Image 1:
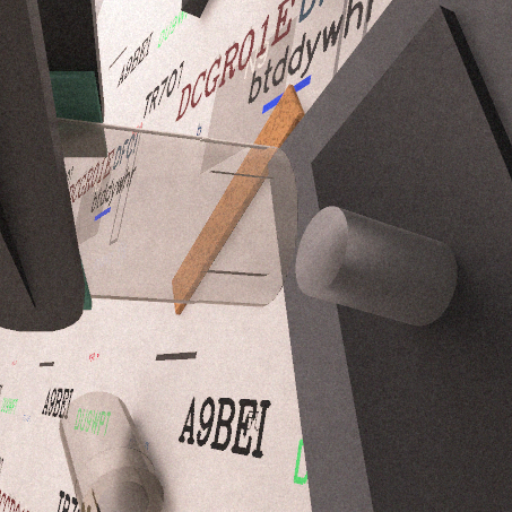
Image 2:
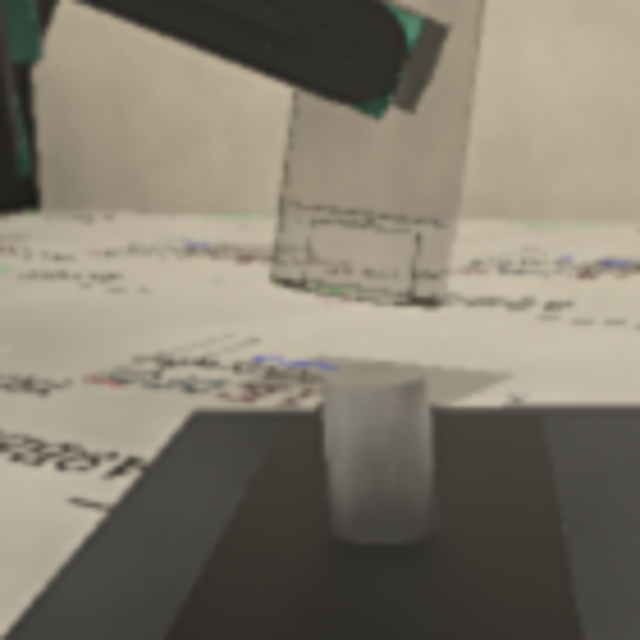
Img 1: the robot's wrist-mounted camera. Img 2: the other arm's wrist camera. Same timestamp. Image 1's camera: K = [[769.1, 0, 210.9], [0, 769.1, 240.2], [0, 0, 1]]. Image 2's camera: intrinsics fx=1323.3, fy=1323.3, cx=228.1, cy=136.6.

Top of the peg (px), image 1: (320, 250)
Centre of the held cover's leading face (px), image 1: (265, 226)
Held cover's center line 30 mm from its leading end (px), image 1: (104, 211)
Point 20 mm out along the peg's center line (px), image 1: (229, 222)
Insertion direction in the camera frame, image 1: [0.89, 0.26, 0.37]
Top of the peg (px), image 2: (374, 373)
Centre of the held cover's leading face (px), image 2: (357, 293)
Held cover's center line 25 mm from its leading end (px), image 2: (376, 145)
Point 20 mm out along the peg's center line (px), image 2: (367, 255)
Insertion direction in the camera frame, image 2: [0.06, 1.00, 0.04]
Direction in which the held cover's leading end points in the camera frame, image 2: [-0.13, 0.99, -0.02]
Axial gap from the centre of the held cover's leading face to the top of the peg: 1.36 cm
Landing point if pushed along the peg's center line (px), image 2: (361, 373)
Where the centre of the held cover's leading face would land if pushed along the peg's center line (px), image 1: (327, 246)
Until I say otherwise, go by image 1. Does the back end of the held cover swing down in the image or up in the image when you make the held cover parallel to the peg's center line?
Up
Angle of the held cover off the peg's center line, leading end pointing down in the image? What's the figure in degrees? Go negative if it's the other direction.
-11
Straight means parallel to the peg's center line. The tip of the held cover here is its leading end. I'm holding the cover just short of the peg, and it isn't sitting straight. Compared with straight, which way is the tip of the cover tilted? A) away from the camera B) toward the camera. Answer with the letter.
B
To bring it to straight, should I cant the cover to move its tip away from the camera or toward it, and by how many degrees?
Tip away from the camera, 3°
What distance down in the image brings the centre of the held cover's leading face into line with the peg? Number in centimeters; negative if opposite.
0.12
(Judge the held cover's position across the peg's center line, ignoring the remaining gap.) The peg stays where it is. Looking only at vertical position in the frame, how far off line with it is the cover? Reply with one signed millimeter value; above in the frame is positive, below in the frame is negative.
+1.2 mm
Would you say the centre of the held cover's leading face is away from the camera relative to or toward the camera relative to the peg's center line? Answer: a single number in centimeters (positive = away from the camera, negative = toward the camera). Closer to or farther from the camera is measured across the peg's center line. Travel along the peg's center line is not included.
-0.19
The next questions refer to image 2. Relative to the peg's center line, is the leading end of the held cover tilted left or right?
Left
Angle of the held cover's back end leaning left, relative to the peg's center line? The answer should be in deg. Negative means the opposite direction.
-11
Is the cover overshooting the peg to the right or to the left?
left
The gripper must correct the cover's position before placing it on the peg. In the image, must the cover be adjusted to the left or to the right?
To the right
